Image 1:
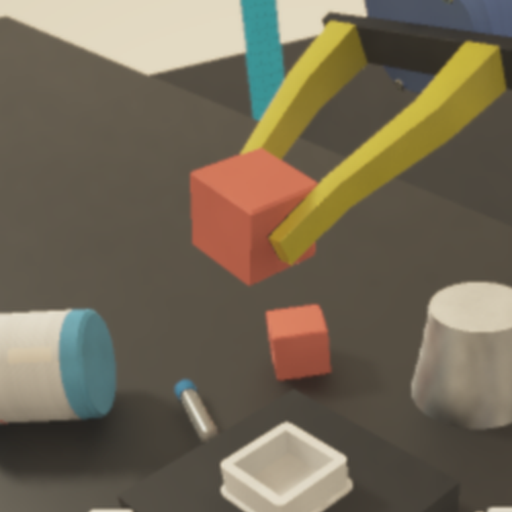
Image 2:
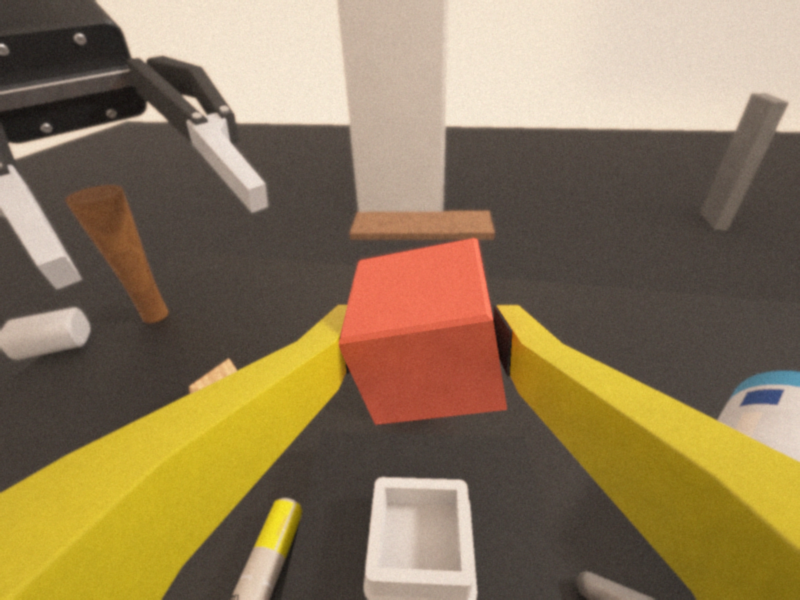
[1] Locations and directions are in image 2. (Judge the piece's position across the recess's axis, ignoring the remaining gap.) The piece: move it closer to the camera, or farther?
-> Farther
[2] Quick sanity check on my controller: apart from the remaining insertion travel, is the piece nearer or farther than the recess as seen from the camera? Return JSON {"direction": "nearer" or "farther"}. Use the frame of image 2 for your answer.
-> {"direction": "nearer"}
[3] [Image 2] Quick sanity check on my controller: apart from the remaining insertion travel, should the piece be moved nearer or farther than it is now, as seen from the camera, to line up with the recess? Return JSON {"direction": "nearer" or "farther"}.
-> {"direction": "farther"}
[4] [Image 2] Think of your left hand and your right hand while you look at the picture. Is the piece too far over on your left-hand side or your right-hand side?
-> It's too far over on the right-hand side.
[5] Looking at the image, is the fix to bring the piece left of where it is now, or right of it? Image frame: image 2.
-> The fix is to bring it left.
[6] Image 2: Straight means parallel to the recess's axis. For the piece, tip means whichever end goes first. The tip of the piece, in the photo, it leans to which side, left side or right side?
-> right
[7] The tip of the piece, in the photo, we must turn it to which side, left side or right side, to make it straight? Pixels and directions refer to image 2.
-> left
